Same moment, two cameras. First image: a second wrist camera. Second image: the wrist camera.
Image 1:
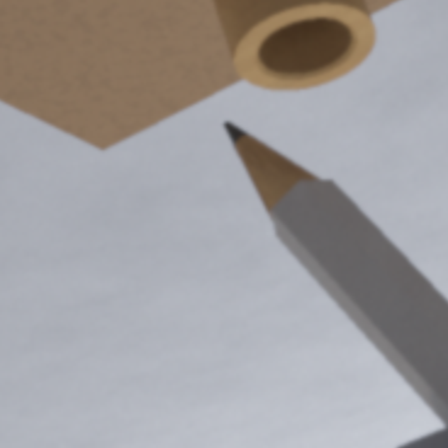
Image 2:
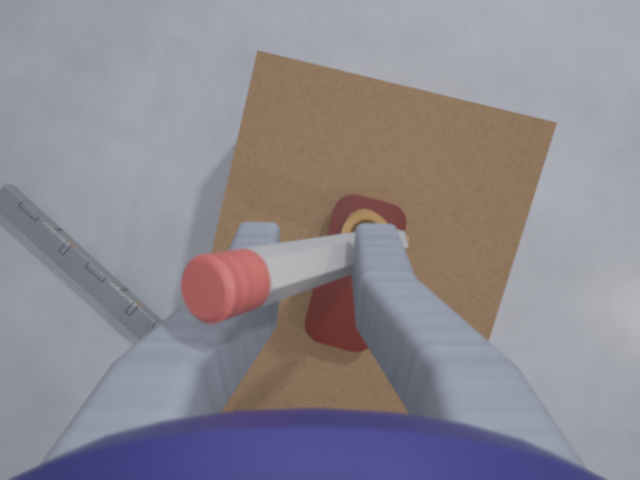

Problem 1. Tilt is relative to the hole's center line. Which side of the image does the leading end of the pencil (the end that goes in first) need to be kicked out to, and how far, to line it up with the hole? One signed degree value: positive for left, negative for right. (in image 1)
-19°

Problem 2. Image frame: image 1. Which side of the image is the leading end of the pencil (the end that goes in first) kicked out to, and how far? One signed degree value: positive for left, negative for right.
19°

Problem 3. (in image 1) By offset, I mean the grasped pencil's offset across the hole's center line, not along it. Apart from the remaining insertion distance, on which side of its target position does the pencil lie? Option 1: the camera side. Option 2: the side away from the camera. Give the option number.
2

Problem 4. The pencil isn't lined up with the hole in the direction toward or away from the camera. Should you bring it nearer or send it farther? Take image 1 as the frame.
Nearer

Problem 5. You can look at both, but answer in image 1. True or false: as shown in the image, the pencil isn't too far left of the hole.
False

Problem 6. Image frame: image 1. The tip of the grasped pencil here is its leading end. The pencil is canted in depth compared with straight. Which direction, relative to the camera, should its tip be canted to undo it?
Toward the camera
